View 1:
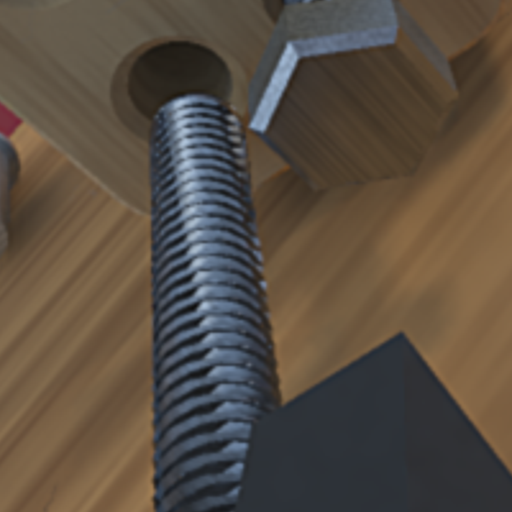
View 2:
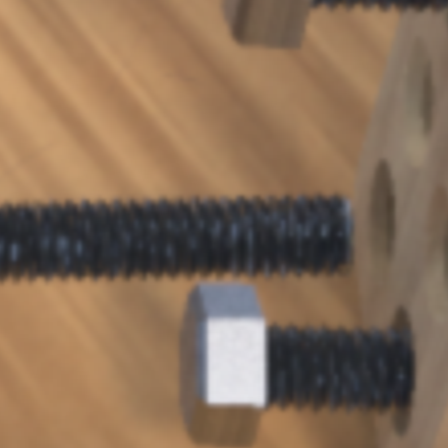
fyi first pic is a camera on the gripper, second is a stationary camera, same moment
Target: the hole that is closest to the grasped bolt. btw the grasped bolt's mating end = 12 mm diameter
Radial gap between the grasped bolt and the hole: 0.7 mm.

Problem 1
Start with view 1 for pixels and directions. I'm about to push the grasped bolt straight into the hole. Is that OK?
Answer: Not yet. Swing the grasped bolt's rear end 3° left, pivoting on its tip. Shift the grasped bolt 0.0023 m left and 0.0026 m towards the camera. Then push it straight in.
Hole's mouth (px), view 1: (180, 94)
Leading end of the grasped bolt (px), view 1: (197, 130)
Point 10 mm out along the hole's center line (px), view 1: (177, 140)
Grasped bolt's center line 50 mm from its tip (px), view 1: (220, 443)
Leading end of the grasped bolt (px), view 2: (346, 235)
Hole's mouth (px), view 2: (381, 222)
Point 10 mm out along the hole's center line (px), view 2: (308, 219)
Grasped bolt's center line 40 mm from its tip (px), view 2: (57, 240)
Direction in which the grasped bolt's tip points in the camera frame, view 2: [1.00, -0.02, 0.00]
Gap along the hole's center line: 0.0042 m
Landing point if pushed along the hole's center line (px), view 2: (377, 236)
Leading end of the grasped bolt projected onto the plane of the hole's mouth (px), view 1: (197, 111)
